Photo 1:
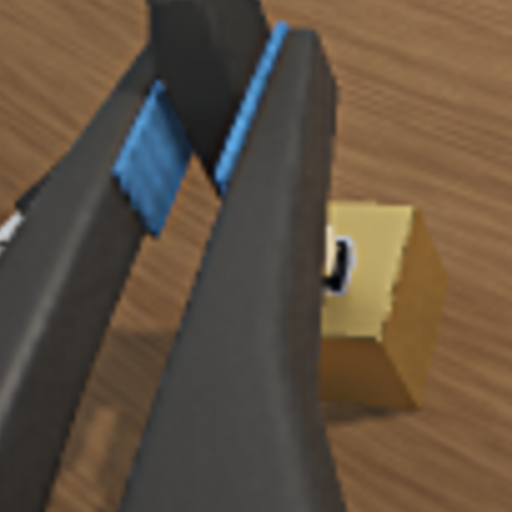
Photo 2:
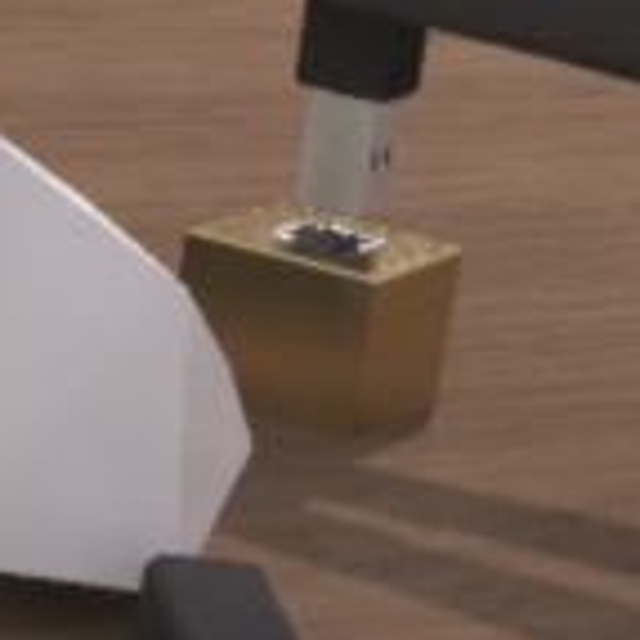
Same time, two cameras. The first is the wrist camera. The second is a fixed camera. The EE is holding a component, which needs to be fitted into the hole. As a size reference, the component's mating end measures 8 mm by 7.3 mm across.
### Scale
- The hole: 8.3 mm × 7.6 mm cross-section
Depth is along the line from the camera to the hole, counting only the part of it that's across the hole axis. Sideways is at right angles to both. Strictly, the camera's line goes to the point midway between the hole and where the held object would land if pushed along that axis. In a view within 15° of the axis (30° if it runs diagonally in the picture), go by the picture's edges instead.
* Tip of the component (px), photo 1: (306, 252)
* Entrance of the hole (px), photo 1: (318, 264)
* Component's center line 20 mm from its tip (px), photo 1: (251, 136)
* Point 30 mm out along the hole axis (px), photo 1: (232, 90)
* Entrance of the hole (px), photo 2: (326, 237)
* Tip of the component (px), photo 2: (339, 206)
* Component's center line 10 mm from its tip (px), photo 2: (353, 107)
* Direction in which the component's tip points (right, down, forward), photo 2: [-0.16, 0.95, 0.27]
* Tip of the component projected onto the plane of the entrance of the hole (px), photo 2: (333, 239)
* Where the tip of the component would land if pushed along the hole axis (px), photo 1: (316, 269)
